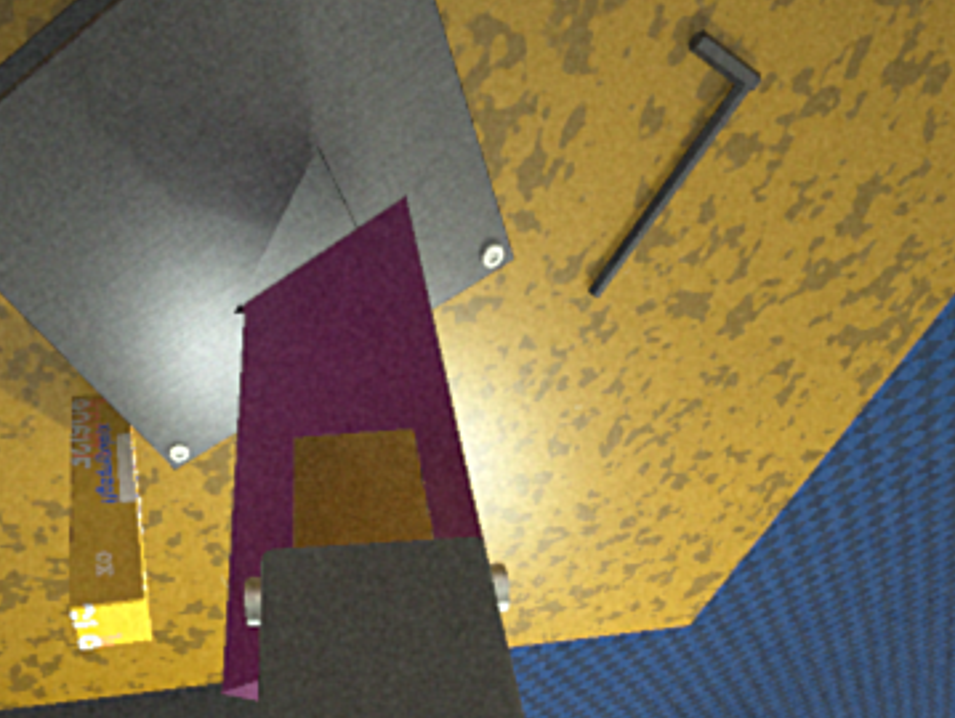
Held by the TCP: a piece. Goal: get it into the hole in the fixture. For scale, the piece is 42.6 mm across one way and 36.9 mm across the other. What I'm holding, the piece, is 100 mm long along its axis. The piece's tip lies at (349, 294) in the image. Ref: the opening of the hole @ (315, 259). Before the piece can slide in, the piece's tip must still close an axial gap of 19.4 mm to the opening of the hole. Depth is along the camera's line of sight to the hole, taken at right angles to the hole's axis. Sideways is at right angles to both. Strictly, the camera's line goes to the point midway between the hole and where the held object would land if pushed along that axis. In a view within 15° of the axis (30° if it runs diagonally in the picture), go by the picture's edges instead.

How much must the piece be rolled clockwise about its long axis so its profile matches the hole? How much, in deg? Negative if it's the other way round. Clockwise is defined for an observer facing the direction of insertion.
-24.0
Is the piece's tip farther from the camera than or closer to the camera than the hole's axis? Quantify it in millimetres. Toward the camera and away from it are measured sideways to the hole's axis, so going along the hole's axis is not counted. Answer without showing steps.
2.1 mm farther
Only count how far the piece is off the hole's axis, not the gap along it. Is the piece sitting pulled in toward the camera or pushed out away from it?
Pushed out away from the camera, 2.1 mm.
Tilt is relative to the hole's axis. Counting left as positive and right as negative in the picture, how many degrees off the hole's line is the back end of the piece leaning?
13.1°
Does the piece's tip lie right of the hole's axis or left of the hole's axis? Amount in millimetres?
2.8 mm right
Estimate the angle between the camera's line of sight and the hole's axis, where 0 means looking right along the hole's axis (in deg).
26.4
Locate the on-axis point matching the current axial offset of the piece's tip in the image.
(334, 293)
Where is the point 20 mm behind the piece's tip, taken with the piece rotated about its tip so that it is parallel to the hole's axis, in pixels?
(373, 336)
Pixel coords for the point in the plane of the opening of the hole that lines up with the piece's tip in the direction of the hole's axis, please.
(328, 259)
